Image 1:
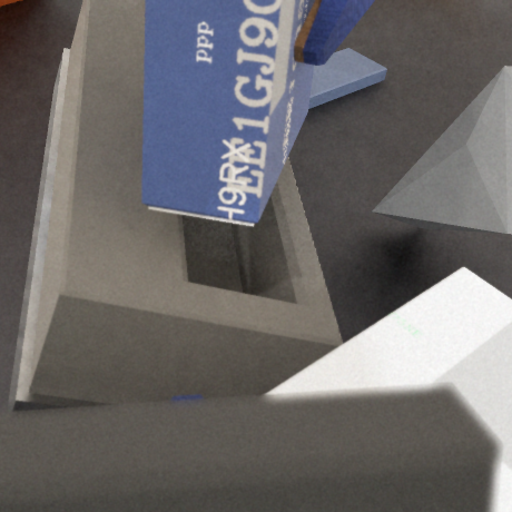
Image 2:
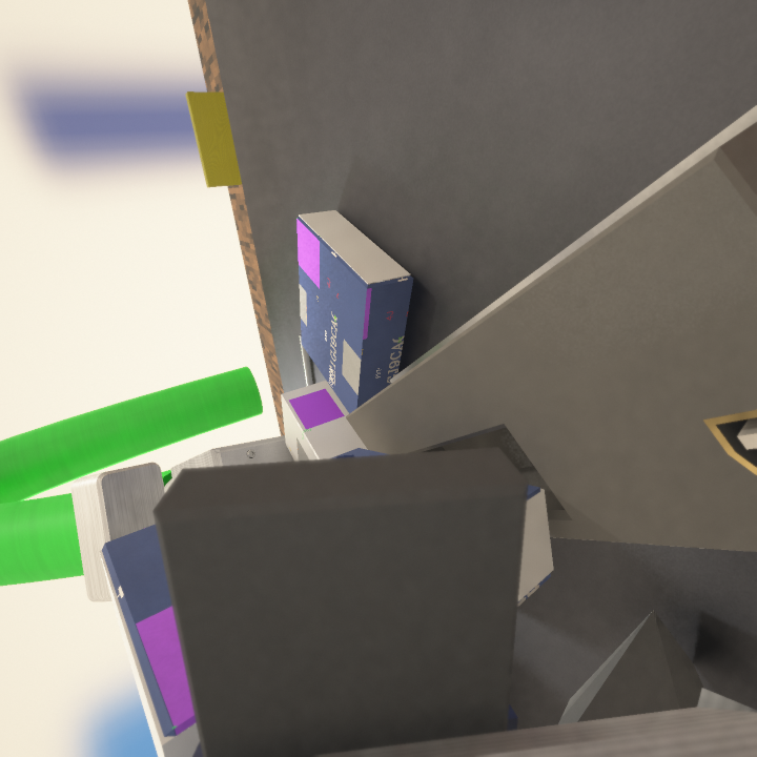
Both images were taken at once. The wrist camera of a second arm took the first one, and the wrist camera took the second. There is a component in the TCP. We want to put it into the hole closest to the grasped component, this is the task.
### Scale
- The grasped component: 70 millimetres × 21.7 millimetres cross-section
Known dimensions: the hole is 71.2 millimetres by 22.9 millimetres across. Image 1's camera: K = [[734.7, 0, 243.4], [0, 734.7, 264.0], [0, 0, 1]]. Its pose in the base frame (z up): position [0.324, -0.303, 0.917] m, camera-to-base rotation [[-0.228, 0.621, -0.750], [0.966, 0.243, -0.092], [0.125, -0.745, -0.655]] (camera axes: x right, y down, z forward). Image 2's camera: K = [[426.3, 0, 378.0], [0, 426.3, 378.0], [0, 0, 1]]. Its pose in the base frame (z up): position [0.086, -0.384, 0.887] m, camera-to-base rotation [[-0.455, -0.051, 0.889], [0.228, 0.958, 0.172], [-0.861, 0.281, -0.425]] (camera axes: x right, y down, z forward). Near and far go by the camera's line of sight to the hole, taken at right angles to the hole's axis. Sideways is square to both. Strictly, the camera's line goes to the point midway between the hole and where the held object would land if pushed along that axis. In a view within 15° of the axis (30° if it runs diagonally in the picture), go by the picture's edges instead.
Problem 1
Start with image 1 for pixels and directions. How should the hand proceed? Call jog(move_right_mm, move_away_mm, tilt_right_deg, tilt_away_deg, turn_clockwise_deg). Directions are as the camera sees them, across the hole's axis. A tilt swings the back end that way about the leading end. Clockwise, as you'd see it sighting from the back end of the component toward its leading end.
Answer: jog(0.1, -0.1, 18, -7, -21)

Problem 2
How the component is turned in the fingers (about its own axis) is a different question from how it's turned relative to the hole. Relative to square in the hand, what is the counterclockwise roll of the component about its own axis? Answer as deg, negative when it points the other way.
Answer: 12
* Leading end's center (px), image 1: (239, 155)
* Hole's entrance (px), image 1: (228, 180)
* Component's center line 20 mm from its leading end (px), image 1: (246, 64)
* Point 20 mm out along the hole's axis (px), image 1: (261, 105)
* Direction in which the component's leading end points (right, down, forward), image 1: [-0.08, 0.87, 0.48]
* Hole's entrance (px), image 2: (453, 482)
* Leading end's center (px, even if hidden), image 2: (437, 496)
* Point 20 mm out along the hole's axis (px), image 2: (406, 526)
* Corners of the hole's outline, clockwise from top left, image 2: (388, 463), (503, 430), (562, 514), (423, 513)
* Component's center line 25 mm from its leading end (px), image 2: (371, 532)
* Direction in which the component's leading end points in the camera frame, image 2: [0.77, -0.20, 0.60]
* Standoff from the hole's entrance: 7 mm
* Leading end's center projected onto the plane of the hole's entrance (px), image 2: (453, 482)
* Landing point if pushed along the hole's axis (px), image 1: (228, 179)
